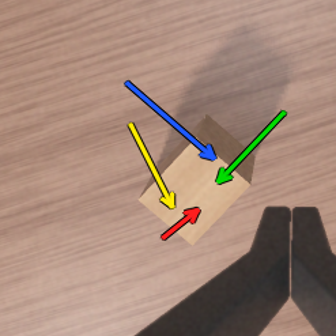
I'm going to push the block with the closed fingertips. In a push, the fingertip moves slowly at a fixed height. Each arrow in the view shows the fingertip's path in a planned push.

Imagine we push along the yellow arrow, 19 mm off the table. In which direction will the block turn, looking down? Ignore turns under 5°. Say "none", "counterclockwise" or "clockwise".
counterclockwise
